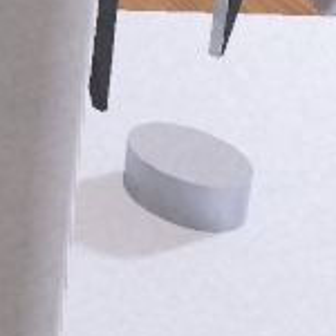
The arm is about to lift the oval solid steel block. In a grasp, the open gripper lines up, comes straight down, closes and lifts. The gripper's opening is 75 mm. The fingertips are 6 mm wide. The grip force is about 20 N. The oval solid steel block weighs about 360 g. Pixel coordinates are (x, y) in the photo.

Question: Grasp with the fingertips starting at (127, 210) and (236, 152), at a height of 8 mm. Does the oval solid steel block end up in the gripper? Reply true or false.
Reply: true
